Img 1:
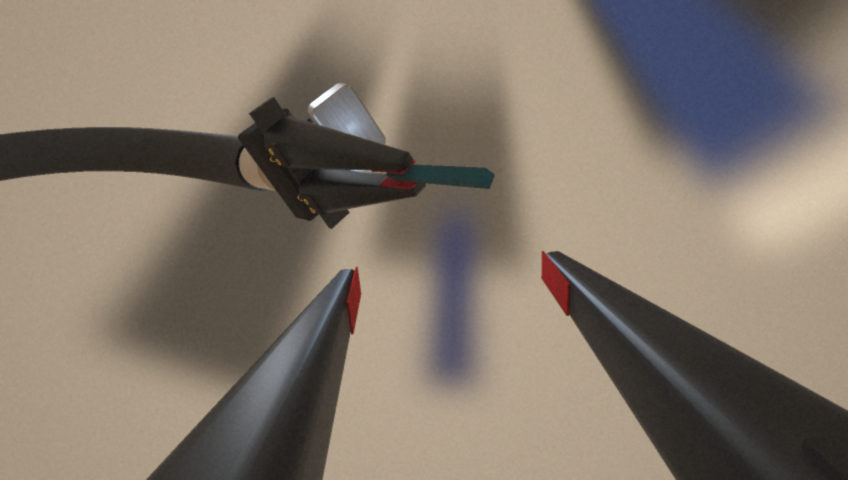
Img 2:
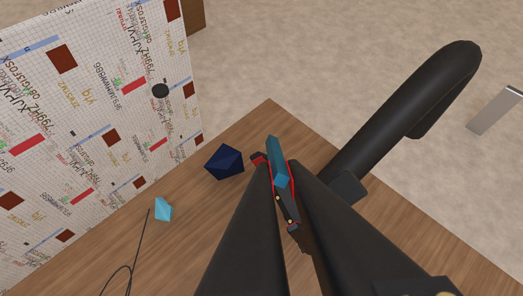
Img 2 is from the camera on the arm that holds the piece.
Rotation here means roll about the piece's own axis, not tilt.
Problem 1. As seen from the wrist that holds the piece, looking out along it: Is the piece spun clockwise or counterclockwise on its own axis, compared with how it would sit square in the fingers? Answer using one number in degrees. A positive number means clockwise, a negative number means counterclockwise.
+29
